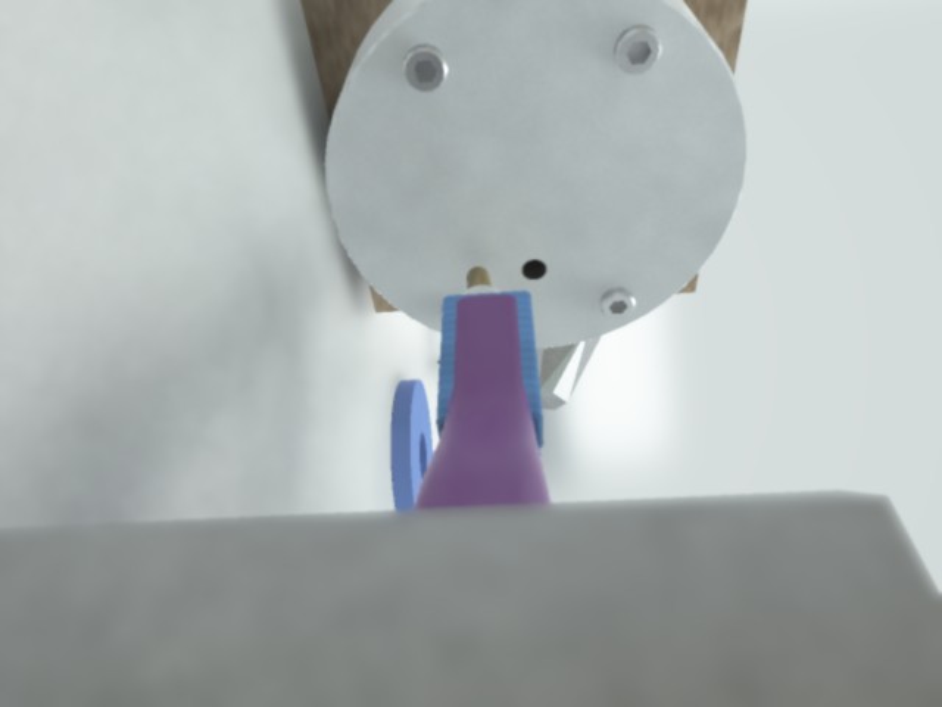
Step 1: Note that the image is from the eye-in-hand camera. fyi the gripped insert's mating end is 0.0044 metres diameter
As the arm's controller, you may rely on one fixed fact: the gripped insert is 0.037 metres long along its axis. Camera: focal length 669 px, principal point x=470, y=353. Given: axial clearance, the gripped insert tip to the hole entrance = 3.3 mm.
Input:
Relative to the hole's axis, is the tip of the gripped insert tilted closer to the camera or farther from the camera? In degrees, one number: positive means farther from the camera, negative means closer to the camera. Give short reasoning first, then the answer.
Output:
If it were straight, the gripped insert would be seen about 37° from end-on
It's seen about 22° from end-on
Its back end leans 37 - 22 = 15° closer to the camera, so its tip points farther from the camera
Final answer: 15
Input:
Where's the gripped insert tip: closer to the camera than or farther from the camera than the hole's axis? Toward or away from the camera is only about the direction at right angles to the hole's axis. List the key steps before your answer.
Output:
Tip at x=478, y=276, hole at x=534, y=269
Gap along the axis ≈ 3.3 mm
Pushed straight in, it lands at x=478, y=266
Its miss has a component of 6.6 px closer to the camera
Scale that way ≈ 4.19 px/mm
Offset = 6.6 / 4.19 = 1.6 mm
Final answer: Closer
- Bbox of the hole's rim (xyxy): [521, 259, 546, 280]
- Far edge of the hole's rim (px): x=534, y=280
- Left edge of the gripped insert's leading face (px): x=466, y=277
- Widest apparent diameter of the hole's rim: 26 px
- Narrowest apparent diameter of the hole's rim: 21 px
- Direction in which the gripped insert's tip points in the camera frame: [-0.04, -0.47, 0.88]
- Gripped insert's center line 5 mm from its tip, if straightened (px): x=478, y=293
